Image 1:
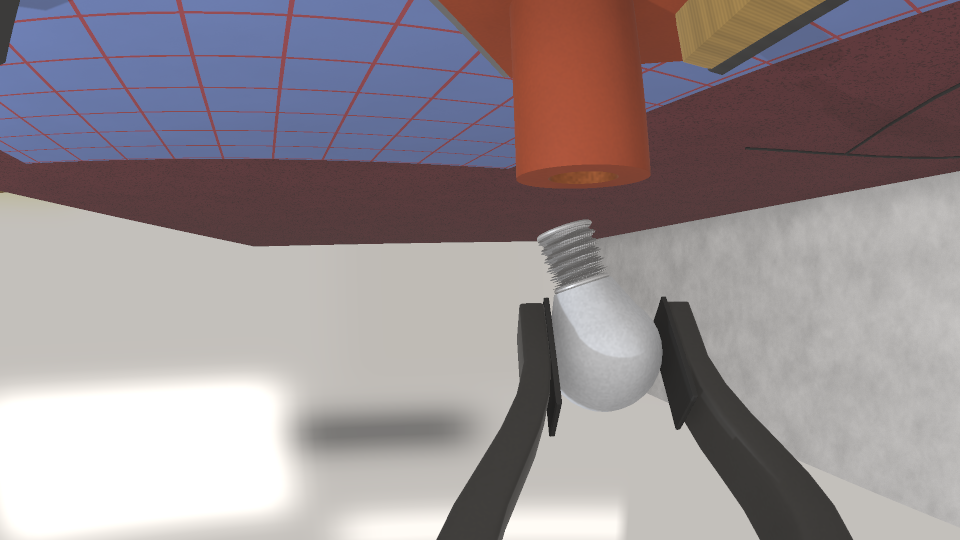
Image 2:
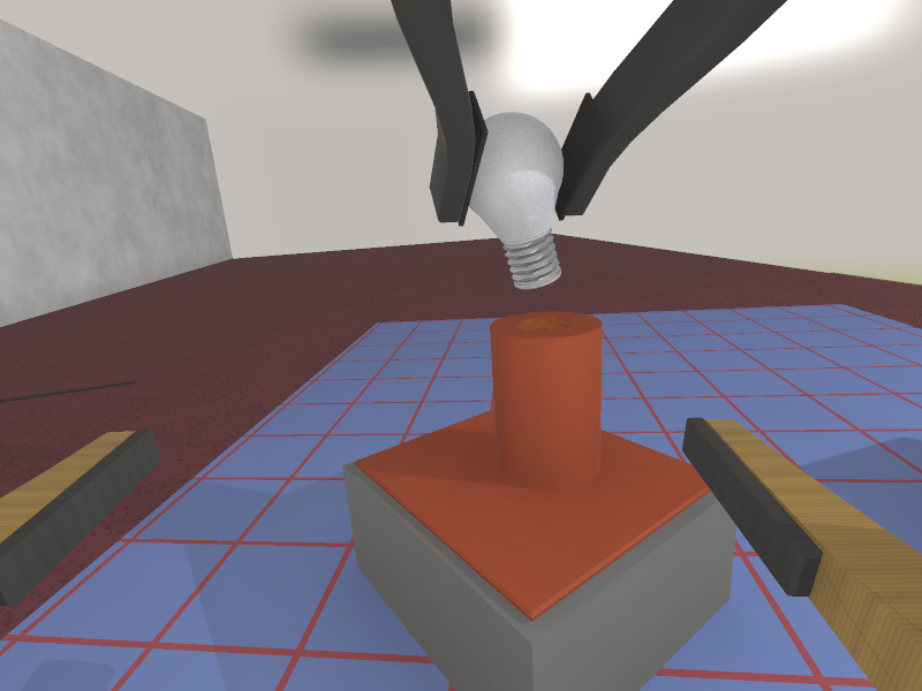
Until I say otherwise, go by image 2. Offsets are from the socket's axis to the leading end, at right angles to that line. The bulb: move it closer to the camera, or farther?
Closer
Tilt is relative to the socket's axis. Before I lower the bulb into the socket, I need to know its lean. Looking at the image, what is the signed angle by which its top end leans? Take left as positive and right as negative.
12°
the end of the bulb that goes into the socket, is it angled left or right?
right
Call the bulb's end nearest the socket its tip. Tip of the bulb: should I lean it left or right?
Left.
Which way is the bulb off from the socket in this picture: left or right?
left
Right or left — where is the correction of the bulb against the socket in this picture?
Right
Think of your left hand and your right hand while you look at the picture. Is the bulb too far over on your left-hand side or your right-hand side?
It's too far over on the left-hand side.
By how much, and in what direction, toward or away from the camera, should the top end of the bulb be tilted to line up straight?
12° away from the camera
